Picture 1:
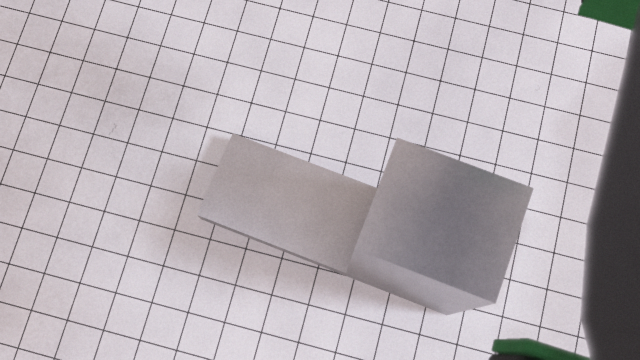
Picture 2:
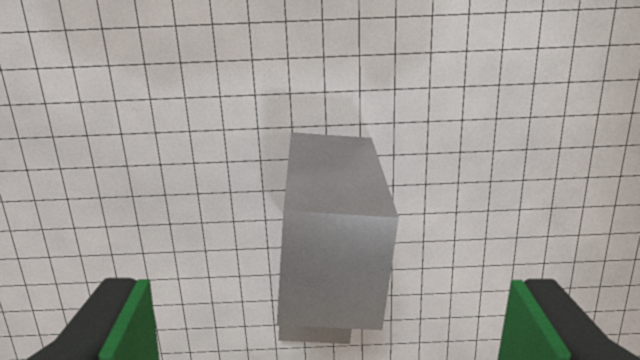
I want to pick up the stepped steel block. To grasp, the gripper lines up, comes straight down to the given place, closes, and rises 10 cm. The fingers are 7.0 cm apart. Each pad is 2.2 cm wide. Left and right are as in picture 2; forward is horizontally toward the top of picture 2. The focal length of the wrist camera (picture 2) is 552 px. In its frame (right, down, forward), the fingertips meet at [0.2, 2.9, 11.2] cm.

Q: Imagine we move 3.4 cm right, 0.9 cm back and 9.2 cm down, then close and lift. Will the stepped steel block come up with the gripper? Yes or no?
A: No

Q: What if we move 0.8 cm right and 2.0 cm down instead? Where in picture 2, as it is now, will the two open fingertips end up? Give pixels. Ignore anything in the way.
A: [211, 271] and [507, 271]

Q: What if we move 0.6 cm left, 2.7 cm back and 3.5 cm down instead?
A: [177, 325] and [427, 325]

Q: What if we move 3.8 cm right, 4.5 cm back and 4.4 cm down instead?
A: [334, 355] and [560, 355]

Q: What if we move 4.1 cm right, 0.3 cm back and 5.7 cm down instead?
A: [343, 211] and [574, 212]

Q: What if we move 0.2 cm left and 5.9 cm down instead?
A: [199, 202] and [432, 203]

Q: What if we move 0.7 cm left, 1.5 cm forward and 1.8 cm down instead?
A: [136, 216] and [452, 217]
